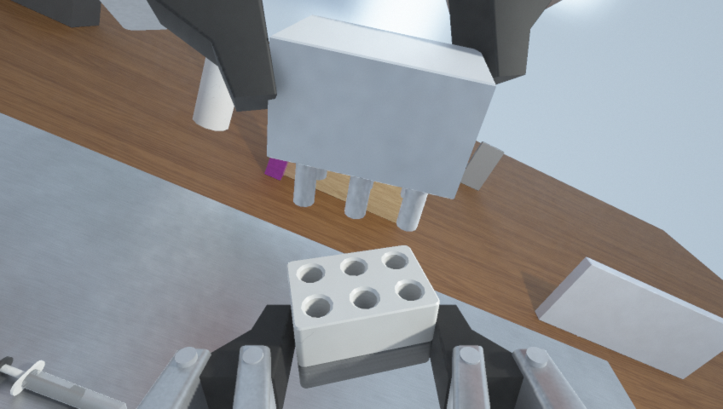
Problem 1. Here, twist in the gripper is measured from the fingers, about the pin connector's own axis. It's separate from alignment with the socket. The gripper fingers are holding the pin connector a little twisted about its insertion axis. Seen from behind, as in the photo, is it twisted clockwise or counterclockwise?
Clockwise

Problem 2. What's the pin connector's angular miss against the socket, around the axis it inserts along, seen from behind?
23 degrees clockwise

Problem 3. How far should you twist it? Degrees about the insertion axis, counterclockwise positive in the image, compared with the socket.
+23

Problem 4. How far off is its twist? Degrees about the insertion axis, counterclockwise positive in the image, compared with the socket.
-23

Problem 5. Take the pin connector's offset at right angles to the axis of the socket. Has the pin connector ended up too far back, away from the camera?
Yes

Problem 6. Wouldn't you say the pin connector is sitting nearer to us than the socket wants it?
No

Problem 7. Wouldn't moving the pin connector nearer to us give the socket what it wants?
Yes

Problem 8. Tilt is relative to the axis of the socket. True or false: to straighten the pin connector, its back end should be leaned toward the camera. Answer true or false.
false

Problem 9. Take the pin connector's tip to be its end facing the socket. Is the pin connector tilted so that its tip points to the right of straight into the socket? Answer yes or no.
no

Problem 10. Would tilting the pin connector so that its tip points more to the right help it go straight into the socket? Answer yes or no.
yes
